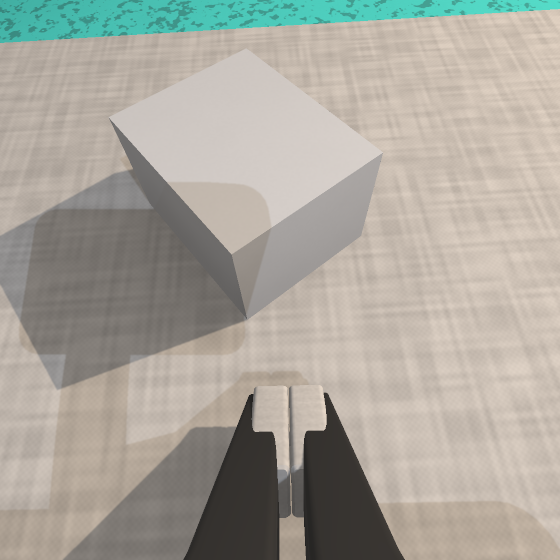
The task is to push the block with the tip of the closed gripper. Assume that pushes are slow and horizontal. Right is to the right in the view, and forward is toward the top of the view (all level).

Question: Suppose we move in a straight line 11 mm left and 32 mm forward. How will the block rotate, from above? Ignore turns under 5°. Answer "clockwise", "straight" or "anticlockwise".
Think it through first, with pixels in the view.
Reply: The push goes from [288, 407] to [245, 278].
In the view, it goes mostly up.
The center of mass is at [246, 182]. Projected to the push's height, it's at [250, 204].
The push's line passes left of the center of mass.
Pushing up, left of the center of mass, turns it clockwise.
Answer: clockwise
